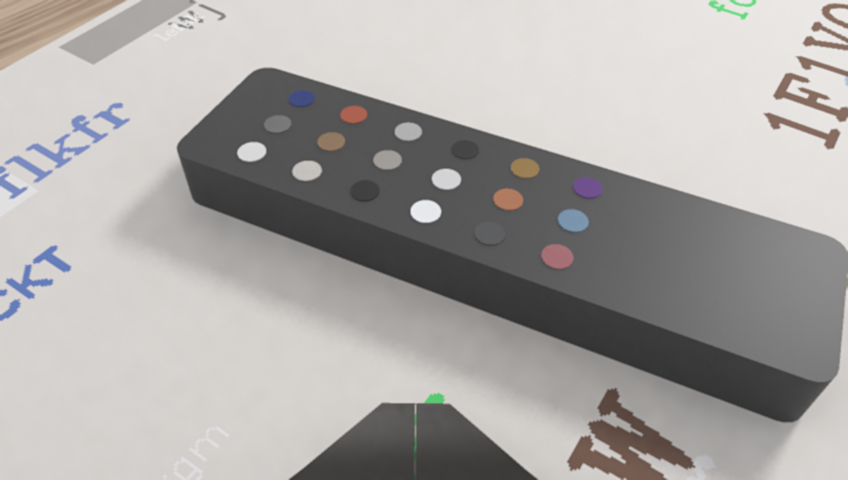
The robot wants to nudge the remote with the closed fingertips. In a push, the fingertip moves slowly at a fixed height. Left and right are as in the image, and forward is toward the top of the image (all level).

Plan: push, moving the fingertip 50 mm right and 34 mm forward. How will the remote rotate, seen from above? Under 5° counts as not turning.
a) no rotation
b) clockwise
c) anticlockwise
c

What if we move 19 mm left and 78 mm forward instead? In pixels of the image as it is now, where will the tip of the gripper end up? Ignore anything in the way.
(348, 152)

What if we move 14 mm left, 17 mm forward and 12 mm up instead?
(349, 308)

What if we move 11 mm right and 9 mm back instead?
(473, 456)
